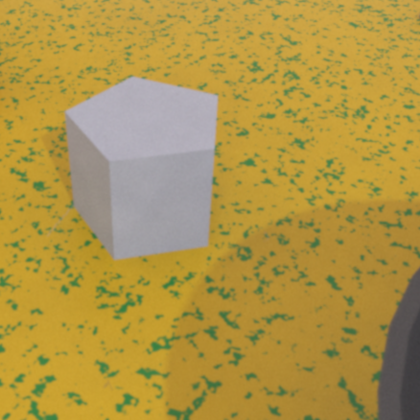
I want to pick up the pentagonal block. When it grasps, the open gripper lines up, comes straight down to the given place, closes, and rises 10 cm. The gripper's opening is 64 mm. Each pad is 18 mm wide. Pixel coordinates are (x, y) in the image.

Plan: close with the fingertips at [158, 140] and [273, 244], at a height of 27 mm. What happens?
A finger hits the pentagonal block on the way in.
